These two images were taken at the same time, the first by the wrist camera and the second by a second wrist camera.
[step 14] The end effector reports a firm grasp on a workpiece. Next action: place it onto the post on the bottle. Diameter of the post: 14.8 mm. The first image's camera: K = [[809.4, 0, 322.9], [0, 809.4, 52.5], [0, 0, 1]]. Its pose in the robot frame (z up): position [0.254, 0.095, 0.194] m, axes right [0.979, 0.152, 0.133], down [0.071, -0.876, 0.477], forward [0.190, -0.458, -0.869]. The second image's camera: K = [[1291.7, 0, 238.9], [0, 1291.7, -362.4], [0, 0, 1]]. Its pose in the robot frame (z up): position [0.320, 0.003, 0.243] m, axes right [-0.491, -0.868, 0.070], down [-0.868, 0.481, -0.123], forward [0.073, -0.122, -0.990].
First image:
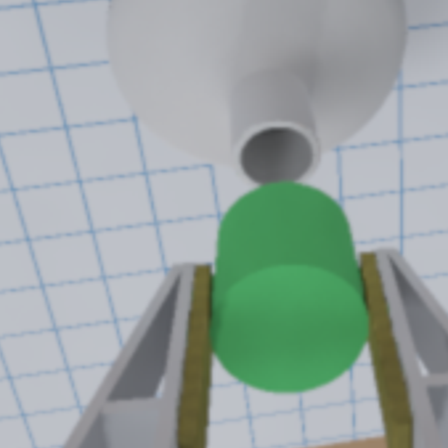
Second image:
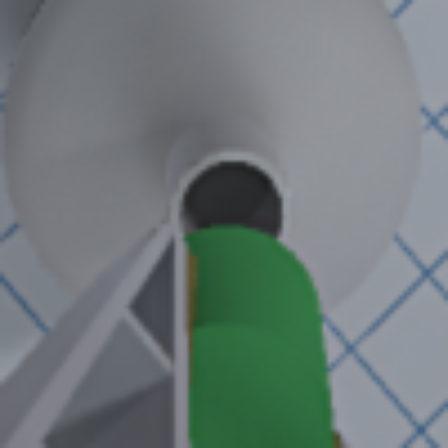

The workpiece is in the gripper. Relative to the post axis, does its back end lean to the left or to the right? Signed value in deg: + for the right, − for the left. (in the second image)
-5
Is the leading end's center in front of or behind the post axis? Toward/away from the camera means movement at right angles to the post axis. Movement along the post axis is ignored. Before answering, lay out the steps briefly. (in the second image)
The second image: leading end at (227, 317), post at (231, 214)
The first image: leading end at (284, 239), post at (276, 157)
Let g be the gap along the axis, d the offset away from the second image's camera, and s the offset to the right in the second image
s ≈ -2.4 mm
In the second image it looks 9.0 mm out along the axis: 0.3 g + 0.95 d + 0.02 s = 9.0
In the first image it looks 11.2 mm out along the axis: 0.59 g - 0.44 d + 0.68 s = 11.2
Solving: g = 23.4 mm, d = 2.1 mm
Final answer: behind
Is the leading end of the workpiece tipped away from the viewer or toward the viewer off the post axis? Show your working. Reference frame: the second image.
Leading end at (227, 317)
10 mm back along its center line: (226, 375)
If it were straight, that would be at (234, 361)
The difference has a component of 12.6 px away from the viewer
At about 11.62 px/mm, that's 12.6 / 11.62 = 1.1 mm
Its back end leans asin(1.1 / 10) = 6° that way, so its leading end points toward the viewer
Final answer: toward
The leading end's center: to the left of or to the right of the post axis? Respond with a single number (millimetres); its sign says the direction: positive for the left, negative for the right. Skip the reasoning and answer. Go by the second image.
2.4
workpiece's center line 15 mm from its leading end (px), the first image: (288, 311)
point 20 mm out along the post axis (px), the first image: (288, 240)
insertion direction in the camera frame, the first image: [-0.13, -0.48, 0.87]
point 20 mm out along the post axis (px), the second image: (244, 277)
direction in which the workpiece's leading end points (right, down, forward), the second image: [0.00, 0.00, 1.00]
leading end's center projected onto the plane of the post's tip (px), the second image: (215, 238)
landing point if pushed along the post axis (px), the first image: (271, 142)
